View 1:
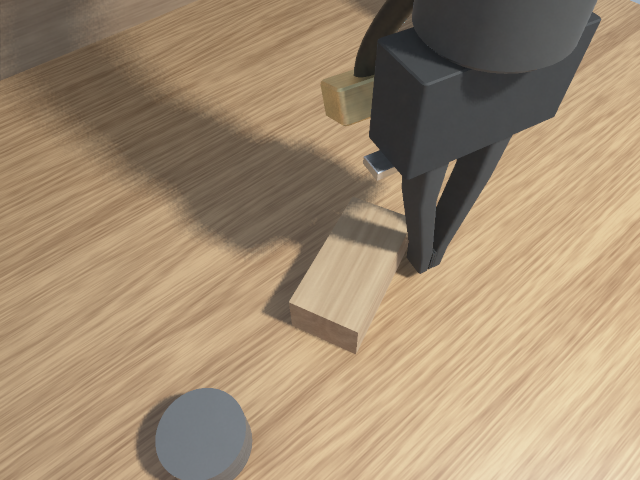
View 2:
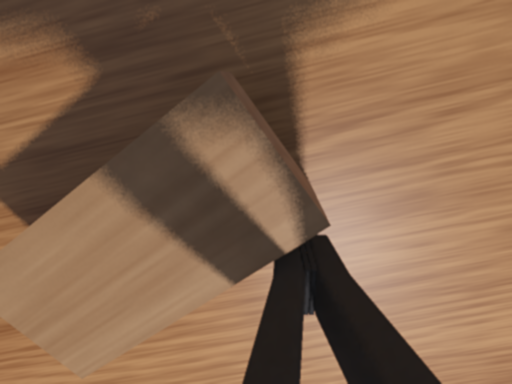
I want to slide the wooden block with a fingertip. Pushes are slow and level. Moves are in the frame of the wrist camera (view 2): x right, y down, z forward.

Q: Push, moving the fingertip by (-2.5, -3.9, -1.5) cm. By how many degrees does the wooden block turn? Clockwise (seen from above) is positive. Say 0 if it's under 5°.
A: -37

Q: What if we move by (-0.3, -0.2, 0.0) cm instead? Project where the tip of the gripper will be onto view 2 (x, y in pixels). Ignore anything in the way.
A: (294, 249)

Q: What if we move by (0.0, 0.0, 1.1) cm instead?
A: (296, 249)

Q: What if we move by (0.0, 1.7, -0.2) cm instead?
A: (302, 303)
